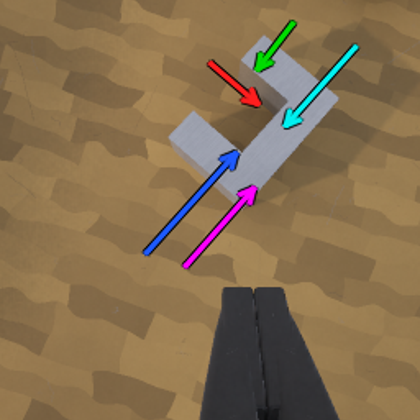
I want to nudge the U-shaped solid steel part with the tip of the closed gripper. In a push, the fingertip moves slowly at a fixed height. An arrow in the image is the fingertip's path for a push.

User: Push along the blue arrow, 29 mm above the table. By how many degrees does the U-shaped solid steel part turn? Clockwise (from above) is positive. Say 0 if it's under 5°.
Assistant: 0
